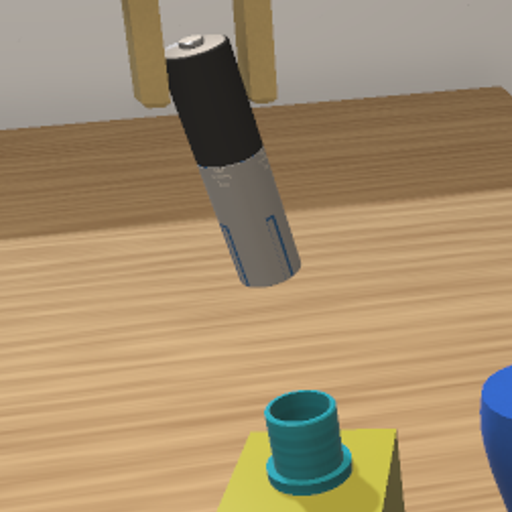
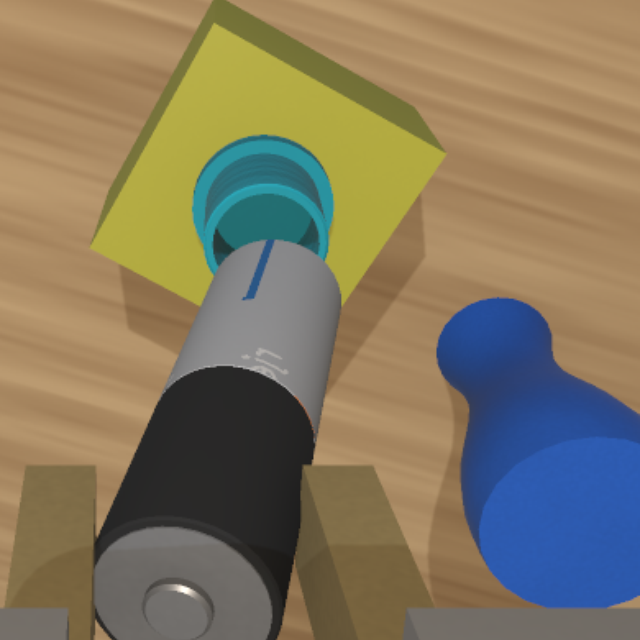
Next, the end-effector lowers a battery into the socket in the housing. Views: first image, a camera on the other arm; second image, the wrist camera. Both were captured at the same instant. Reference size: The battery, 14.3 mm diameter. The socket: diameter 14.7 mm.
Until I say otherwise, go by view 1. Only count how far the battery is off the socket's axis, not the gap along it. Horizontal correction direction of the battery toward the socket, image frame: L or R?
R
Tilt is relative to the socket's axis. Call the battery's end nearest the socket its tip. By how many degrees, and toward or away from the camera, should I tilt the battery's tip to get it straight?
5 degrees, toward the camera.
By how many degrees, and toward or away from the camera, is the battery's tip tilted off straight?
5 degrees, away from the camera.
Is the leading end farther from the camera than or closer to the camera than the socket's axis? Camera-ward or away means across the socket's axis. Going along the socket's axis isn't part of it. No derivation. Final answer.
Farther
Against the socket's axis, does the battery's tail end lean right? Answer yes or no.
No
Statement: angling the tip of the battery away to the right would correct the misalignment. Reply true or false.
false
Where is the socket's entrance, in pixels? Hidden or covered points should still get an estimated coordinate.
(300, 406)
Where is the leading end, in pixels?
(271, 272)
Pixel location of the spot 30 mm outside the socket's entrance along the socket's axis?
(281, 290)
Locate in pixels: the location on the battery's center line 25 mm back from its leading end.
(235, 168)
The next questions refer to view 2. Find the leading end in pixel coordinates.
(275, 298)
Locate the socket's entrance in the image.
(265, 244)
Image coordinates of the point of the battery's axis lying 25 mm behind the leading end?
(238, 417)
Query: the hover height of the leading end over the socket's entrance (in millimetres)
32.5
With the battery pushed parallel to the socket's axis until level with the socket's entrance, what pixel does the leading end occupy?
(265, 206)
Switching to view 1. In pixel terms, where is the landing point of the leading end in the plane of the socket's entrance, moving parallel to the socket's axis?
(292, 397)
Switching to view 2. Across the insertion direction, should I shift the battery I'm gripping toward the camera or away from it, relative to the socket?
I should shift it away from the camera.
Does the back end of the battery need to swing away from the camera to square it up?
No
